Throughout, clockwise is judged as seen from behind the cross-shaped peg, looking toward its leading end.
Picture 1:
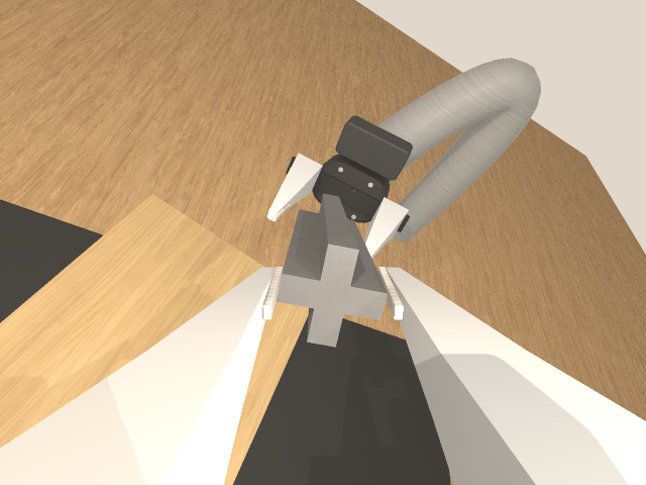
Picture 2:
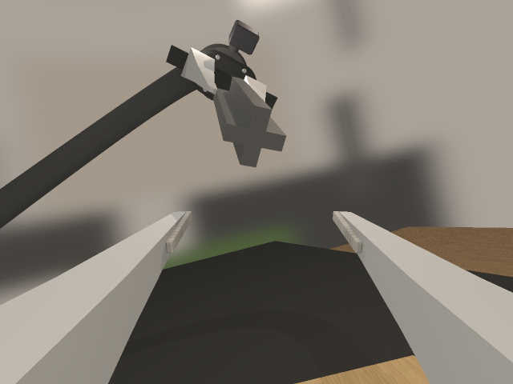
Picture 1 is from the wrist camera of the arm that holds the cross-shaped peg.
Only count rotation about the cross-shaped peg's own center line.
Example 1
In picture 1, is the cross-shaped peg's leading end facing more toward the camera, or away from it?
Away
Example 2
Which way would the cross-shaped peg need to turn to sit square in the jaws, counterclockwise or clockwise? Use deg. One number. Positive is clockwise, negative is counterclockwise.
-11.6
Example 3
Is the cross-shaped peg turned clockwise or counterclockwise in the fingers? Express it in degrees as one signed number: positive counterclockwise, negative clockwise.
-11.6
